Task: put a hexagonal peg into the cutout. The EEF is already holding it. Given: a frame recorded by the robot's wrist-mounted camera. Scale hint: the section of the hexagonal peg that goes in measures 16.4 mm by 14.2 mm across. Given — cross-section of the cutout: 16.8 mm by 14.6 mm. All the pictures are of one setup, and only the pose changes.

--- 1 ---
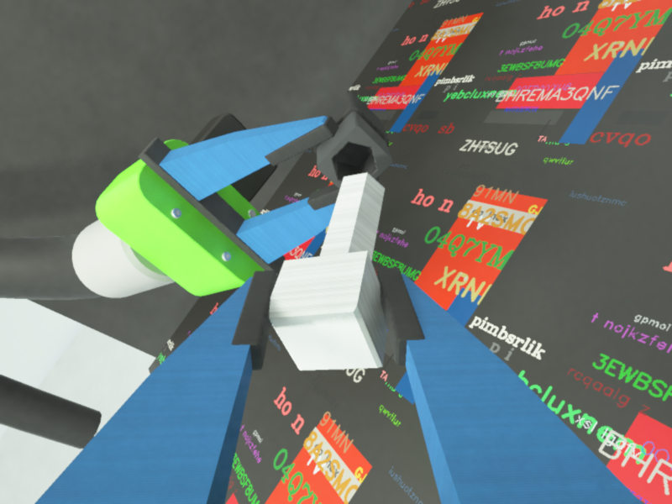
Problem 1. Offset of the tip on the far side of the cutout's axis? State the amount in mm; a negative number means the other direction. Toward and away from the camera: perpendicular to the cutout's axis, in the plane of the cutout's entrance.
4.5
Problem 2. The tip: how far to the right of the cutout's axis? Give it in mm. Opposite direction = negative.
0.7
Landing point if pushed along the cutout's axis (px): (358, 175)
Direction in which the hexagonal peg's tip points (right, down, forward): [0.18, -0.67, 0.72]

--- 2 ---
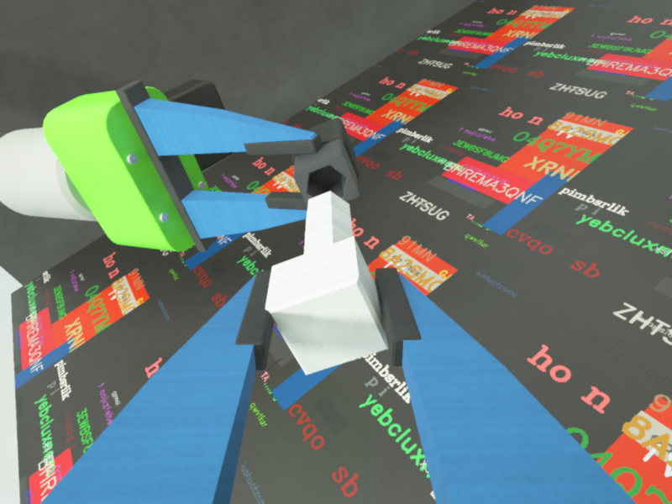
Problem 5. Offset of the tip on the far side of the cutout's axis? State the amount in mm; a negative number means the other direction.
0.1
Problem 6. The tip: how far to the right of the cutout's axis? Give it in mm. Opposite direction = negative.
0.0
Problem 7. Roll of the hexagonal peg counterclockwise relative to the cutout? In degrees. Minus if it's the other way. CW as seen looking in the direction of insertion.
0
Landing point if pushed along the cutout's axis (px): (326, 185)
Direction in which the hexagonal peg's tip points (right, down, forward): [-0.03, -0.51, 0.86]

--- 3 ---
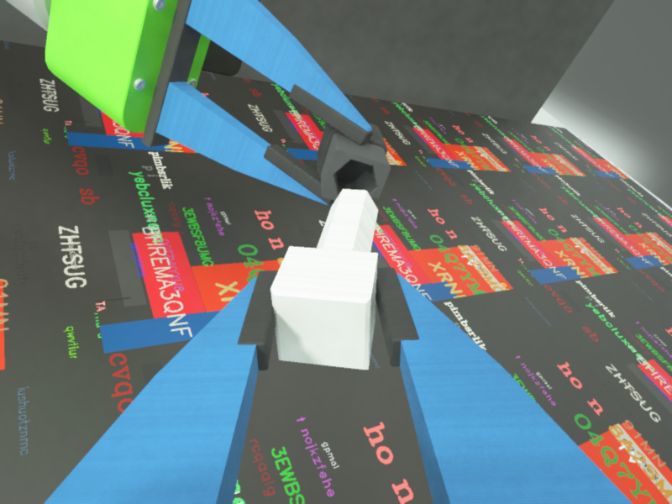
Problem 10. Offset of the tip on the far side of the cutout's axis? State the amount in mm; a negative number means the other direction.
4.5
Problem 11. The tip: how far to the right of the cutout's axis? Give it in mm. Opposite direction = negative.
-1.8
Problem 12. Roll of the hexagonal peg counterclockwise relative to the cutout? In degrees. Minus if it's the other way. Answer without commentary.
18
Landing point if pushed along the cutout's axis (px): (352, 193)
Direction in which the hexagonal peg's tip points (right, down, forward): [0.16, -0.54, 0.82]

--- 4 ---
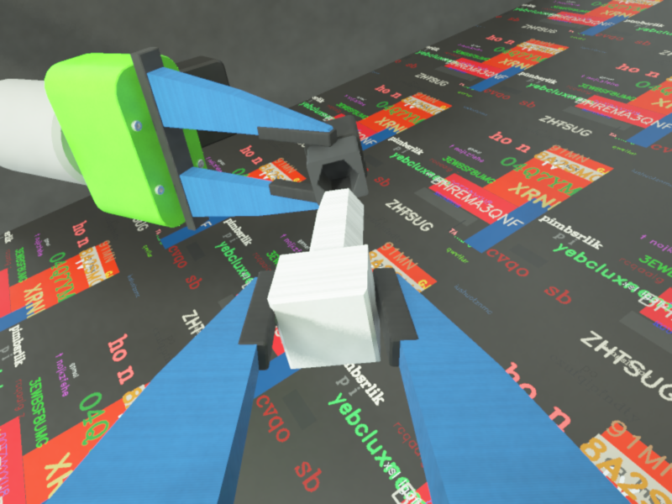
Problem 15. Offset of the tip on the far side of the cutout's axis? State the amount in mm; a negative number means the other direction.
0.0
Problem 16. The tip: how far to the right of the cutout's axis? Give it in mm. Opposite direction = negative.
0.1
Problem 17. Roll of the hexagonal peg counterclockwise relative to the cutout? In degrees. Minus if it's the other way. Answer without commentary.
-3
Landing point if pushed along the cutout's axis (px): (338, 179)
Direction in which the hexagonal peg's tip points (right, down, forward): [0.06, -0.54, 0.84]

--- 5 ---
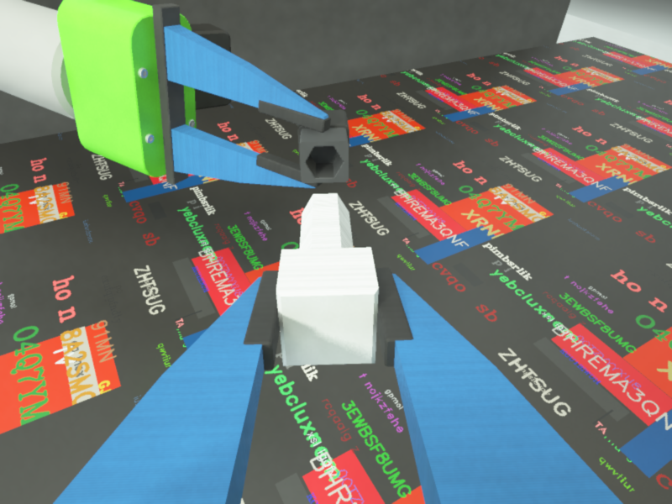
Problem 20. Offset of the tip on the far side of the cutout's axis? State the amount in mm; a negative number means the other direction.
0.0
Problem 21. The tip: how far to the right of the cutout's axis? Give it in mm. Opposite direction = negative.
0.0
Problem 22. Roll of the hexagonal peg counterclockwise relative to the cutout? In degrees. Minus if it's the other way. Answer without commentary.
0
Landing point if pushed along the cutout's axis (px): (324, 162)
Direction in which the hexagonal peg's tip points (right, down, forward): [-0.03, -0.51, 0.86]

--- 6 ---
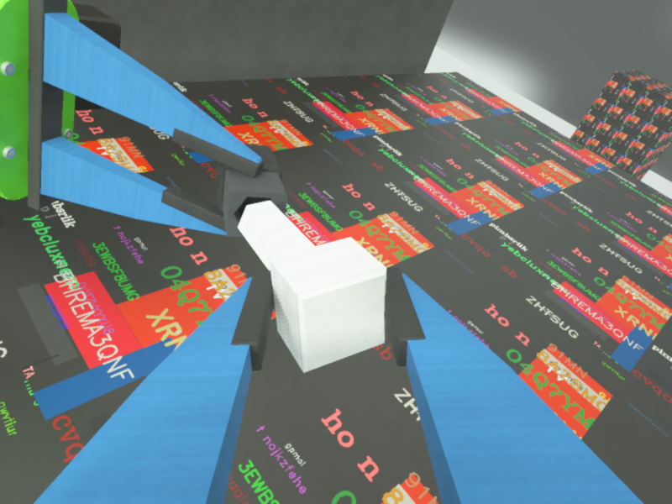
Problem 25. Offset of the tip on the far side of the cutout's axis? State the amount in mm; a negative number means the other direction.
-5.5
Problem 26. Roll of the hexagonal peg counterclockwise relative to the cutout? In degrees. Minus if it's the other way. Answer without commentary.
12
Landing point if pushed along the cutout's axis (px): (255, 202)
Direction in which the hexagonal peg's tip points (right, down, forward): [-0.45, -0.43, 0.78]

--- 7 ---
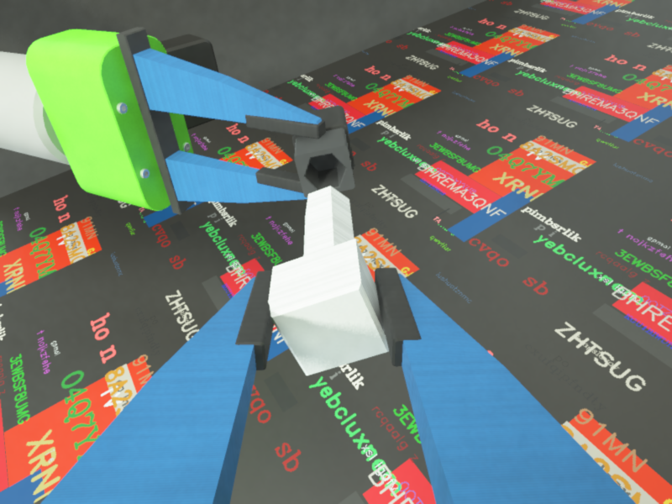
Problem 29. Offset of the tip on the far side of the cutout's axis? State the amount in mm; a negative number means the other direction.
-0.1
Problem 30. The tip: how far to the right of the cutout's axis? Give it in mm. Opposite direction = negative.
0.0
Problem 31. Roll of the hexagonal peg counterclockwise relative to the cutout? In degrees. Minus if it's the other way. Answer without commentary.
10
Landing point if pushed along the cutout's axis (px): (325, 172)
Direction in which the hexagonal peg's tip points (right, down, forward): [-0.03, -0.56, 0.83]

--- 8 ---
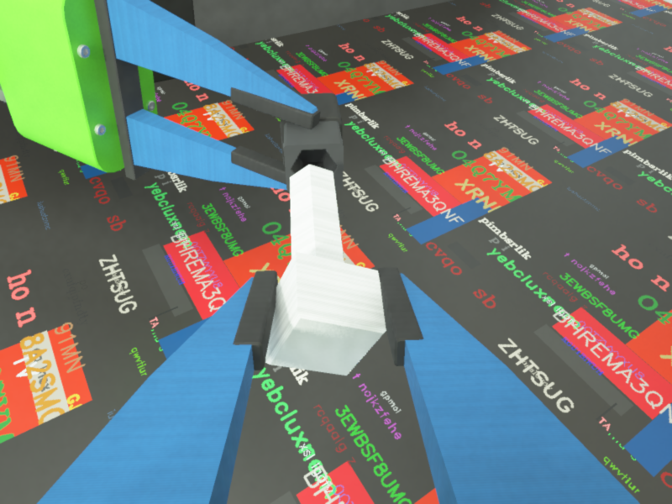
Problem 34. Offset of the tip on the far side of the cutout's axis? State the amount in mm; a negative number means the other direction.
-3.2
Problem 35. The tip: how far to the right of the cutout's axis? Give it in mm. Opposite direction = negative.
-0.9
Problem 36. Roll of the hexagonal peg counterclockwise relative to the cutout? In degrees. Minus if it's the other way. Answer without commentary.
-23
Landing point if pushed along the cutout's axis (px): (311, 160)
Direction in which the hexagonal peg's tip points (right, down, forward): [-0.08, -0.73, 0.68]
